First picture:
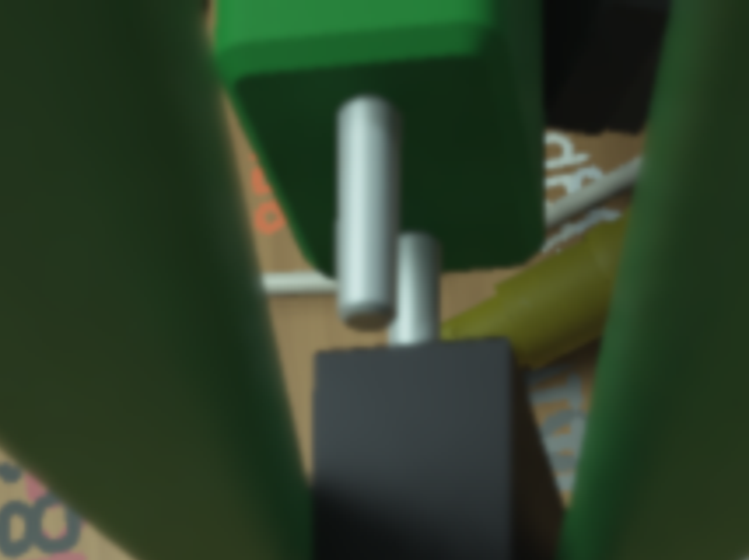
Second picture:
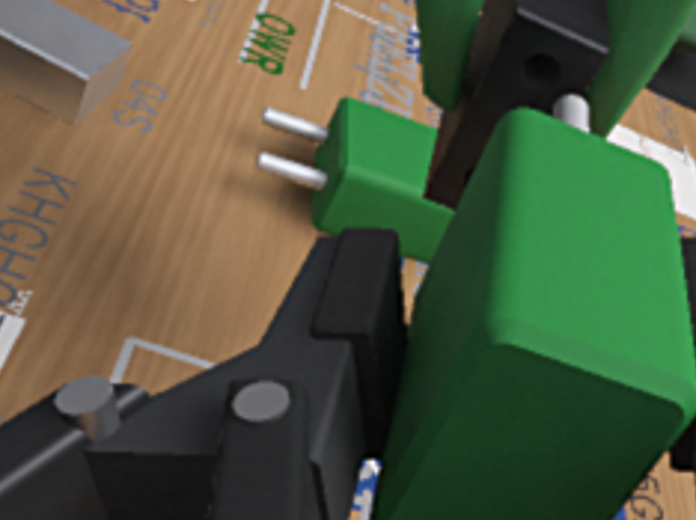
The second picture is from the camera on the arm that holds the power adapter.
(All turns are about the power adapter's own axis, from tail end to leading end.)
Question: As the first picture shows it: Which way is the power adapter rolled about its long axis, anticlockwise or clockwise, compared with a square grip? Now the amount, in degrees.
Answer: Anticlockwise, 24°

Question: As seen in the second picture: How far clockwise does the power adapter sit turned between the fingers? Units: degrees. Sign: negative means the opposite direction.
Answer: 24

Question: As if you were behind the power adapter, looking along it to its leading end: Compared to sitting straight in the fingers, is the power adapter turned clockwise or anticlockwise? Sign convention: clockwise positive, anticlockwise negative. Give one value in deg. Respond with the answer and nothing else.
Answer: 24

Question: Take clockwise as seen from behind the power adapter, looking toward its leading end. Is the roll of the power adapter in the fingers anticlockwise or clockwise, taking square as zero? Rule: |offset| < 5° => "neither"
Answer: Clockwise
